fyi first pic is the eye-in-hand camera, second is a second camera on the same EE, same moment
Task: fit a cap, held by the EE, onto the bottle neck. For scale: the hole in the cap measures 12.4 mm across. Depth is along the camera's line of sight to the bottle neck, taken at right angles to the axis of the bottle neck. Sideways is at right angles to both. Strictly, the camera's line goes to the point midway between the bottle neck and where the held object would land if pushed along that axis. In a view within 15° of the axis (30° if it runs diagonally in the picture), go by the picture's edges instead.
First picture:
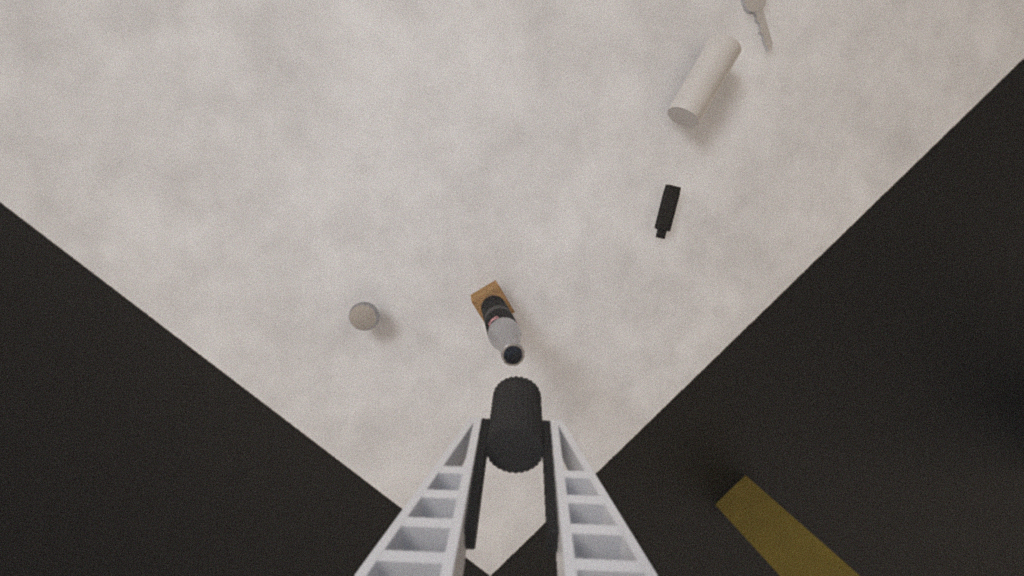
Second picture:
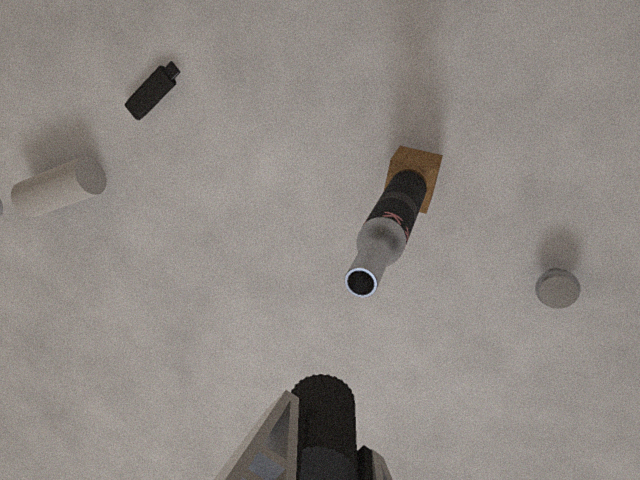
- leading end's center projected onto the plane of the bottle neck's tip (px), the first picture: [500, 348]
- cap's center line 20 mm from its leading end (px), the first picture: [515, 439]
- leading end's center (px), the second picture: [321, 401]
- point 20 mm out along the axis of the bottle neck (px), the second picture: [345, 313]

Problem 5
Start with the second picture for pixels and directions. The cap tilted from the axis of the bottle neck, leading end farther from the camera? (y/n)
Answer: yes

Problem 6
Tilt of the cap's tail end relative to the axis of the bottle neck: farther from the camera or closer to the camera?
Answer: closer

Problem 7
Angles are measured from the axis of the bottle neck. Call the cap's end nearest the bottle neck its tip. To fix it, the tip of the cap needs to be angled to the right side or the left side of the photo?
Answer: It needs to be angled to the right side.
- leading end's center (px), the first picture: [517, 396]
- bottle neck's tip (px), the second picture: [360, 282]
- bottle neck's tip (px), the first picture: [513, 355]
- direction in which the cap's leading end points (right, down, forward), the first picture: [0.04, -0.35, 0.93]
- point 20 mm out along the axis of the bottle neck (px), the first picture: [519, 370]

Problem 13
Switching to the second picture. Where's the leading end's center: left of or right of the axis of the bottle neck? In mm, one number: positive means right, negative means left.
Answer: +4.3
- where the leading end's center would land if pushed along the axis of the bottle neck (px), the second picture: [366, 300]
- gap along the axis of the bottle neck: 51.3 mm

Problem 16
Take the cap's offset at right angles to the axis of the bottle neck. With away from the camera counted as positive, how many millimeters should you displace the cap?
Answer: -5.2 mm

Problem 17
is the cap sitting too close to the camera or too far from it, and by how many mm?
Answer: too far from the camera, 5.2 mm
